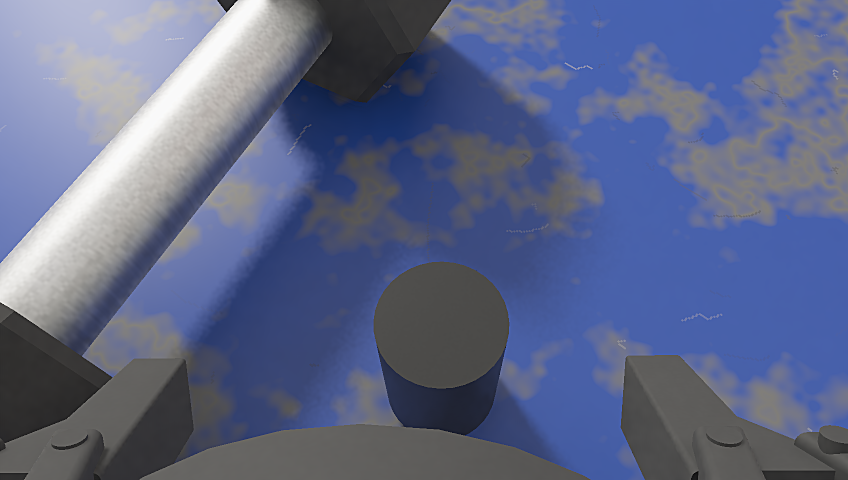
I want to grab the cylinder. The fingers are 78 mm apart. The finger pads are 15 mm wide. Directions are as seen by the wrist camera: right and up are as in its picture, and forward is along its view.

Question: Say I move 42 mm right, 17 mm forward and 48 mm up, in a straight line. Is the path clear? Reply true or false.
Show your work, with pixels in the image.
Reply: Path of the gripper's tip: (405, 394) to (615, 142)
Height above the table: 40 mm to 47 mm
Nothing is in the way.
Answer: true

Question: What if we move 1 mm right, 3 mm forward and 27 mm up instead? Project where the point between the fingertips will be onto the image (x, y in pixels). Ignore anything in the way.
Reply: (410, 244)
